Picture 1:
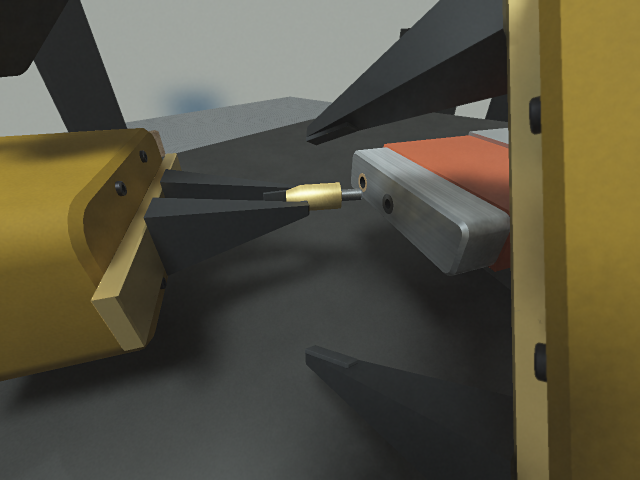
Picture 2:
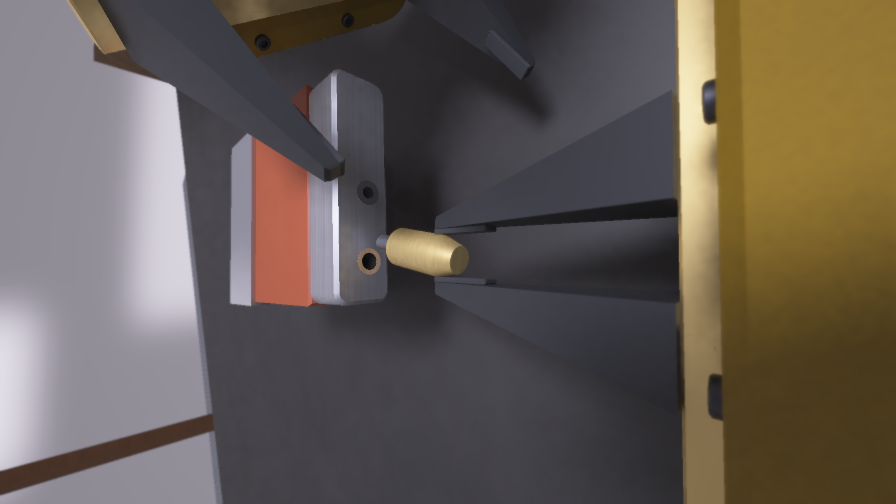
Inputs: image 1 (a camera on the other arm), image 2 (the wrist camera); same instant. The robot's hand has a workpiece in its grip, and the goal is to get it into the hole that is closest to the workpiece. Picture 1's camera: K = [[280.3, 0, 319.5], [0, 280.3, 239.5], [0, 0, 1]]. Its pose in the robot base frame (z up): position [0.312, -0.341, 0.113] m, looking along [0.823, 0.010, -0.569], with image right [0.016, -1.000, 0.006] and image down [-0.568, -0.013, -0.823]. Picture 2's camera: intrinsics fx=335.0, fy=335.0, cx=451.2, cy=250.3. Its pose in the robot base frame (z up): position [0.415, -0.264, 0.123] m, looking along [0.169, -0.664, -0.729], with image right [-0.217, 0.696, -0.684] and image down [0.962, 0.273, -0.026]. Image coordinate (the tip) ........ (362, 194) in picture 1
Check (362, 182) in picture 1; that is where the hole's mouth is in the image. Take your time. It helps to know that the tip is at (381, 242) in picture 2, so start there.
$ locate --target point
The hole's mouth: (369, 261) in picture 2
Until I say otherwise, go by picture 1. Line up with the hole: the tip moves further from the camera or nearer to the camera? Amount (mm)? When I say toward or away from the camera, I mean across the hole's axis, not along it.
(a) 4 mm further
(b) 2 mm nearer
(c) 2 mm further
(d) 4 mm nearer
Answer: a

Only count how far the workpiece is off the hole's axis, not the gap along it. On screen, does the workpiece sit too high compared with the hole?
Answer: No

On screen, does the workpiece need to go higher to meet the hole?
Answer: Yes

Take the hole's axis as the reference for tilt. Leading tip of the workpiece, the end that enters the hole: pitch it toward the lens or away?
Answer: Away

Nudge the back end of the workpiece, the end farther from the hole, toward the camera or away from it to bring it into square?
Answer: Toward the camera

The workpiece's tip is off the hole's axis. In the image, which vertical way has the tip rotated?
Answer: Down

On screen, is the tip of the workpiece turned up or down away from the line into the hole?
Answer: down
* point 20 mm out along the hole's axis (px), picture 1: (324, 187)
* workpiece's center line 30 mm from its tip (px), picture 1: (299, 198)
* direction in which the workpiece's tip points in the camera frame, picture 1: [0.99, -0.08, 0.08]
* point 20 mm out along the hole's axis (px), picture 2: (405, 257)
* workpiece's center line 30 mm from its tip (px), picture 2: (443, 256)
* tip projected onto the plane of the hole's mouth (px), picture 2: (376, 243)
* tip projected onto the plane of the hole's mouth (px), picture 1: (368, 193)
